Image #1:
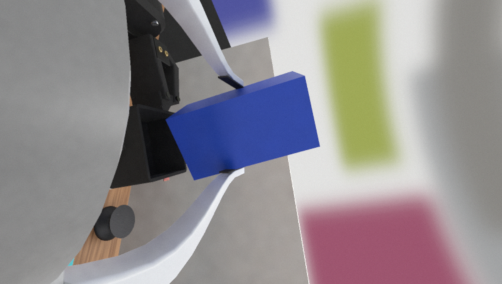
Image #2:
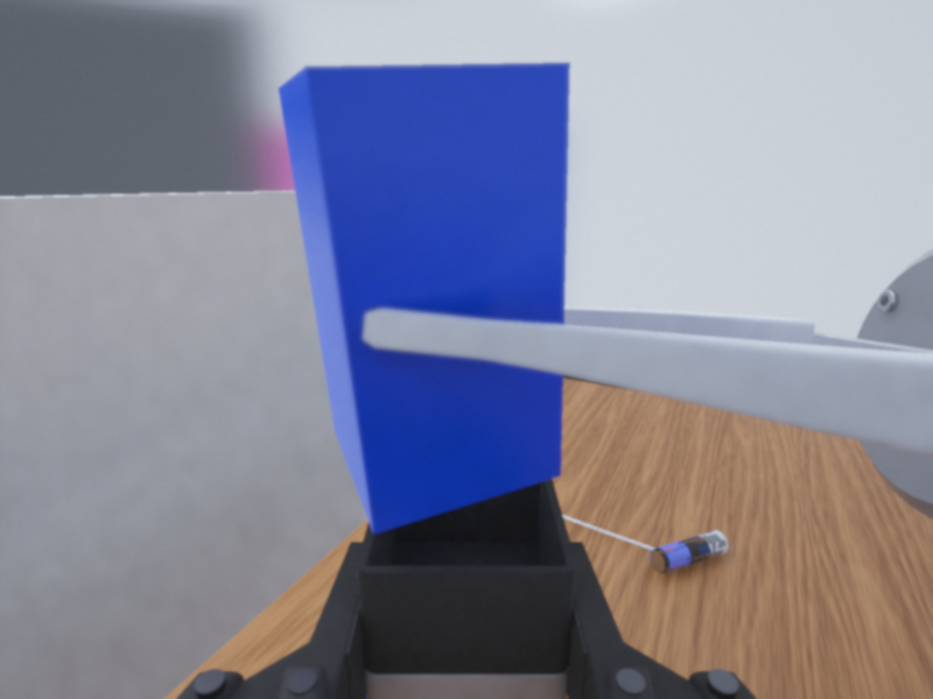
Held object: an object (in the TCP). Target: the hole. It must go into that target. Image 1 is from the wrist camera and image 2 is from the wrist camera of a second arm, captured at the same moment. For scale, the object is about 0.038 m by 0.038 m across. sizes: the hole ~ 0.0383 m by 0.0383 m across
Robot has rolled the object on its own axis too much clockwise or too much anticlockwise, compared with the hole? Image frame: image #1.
anticlockwise
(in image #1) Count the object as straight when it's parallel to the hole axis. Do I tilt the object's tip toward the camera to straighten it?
No.
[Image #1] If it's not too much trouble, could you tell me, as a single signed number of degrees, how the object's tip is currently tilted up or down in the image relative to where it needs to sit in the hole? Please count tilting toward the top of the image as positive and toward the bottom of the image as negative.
-5°
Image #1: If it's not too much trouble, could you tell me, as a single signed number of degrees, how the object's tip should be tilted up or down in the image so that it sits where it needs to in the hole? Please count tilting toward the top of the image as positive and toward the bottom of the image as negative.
+5°
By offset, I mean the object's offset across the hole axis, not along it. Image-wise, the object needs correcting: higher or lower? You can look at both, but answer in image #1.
Higher
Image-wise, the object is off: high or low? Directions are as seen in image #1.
Low
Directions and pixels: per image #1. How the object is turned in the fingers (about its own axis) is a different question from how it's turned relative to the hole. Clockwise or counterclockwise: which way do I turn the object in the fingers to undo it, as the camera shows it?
clockwise
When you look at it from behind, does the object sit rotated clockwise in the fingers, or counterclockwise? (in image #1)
counterclockwise
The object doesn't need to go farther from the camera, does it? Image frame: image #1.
No, it doesn't.
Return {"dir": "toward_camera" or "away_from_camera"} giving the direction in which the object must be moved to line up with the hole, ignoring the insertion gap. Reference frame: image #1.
{"dir": "toward_camera"}
